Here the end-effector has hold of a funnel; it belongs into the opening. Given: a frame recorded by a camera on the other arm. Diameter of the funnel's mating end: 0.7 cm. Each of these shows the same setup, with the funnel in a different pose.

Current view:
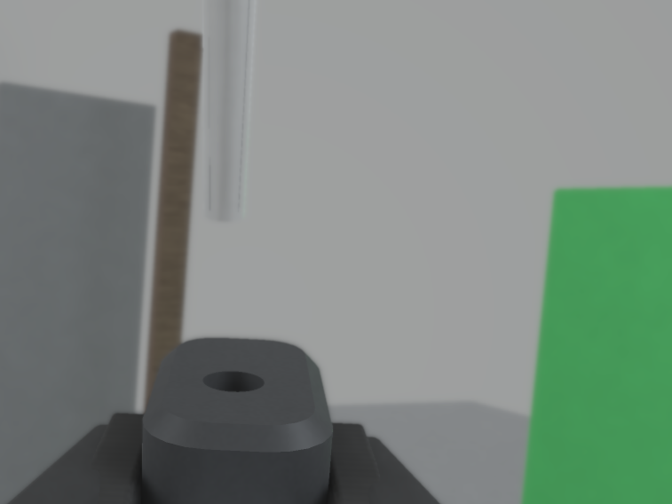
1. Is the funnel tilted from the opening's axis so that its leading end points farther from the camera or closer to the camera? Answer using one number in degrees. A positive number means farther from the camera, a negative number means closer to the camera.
7.2

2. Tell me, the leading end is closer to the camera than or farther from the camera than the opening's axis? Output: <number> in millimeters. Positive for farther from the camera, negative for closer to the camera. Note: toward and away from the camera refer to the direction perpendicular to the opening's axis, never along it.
5.4

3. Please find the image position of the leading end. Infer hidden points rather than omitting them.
(224, 216)

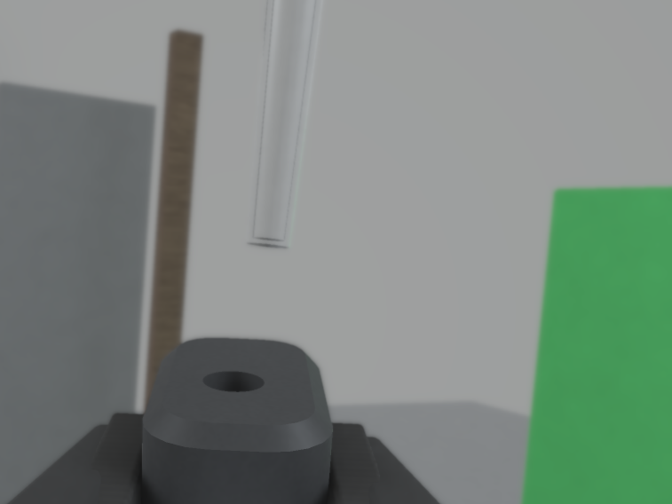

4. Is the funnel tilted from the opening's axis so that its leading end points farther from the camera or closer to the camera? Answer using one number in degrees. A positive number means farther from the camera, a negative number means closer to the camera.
-5.9

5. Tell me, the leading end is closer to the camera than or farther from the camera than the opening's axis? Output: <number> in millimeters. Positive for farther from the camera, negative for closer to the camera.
-5.7

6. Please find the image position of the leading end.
(267, 245)

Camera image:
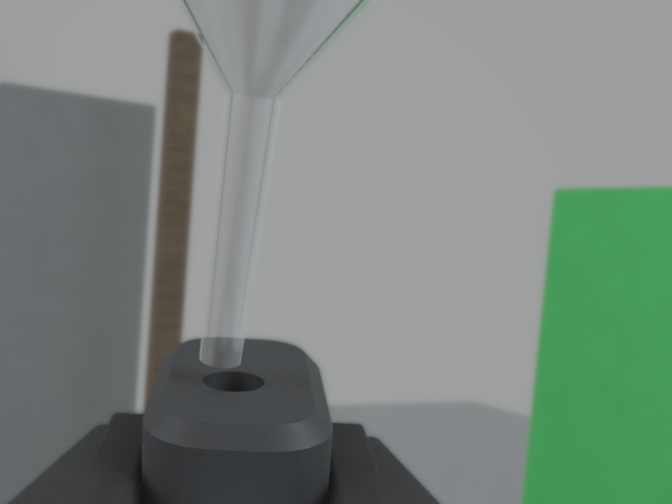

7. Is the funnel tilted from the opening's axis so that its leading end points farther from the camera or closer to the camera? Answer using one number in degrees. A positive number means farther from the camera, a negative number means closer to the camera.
2.0

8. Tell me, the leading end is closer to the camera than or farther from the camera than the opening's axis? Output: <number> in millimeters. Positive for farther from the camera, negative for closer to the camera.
0.0

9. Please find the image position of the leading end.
(219, 360)

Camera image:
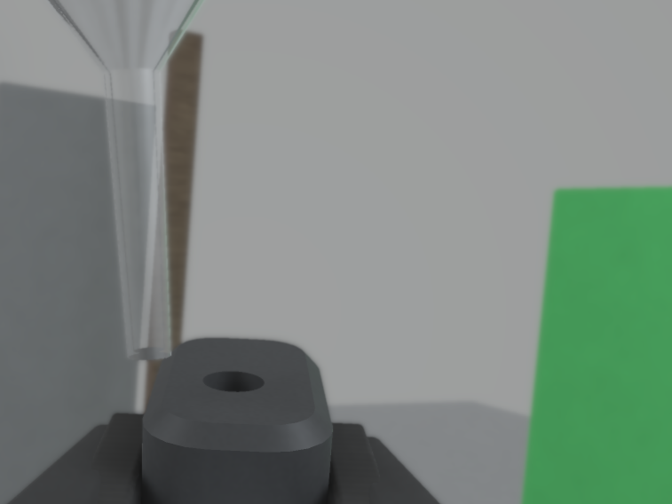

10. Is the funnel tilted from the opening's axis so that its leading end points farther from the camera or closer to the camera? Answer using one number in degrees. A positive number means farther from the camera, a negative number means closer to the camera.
-6.9

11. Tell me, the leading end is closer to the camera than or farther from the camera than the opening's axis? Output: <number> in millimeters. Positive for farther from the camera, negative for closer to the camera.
-5.9

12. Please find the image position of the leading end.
(149, 356)

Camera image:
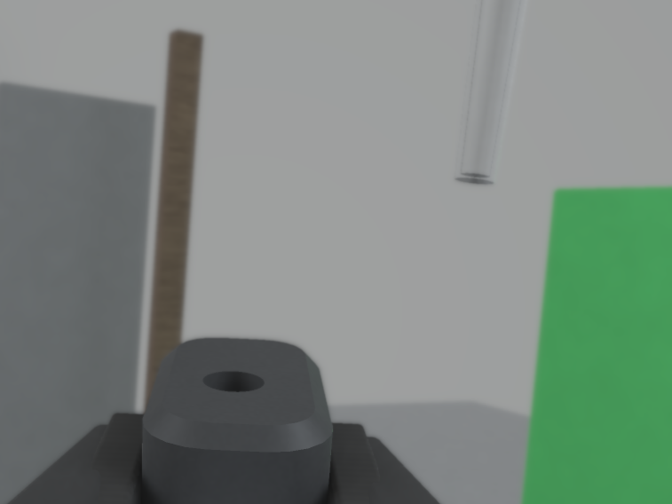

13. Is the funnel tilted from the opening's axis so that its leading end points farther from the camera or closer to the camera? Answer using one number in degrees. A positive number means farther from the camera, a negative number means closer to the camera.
2.9

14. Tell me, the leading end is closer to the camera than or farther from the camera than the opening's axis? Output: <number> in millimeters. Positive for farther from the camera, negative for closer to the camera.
12.5

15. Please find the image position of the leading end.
(474, 181)
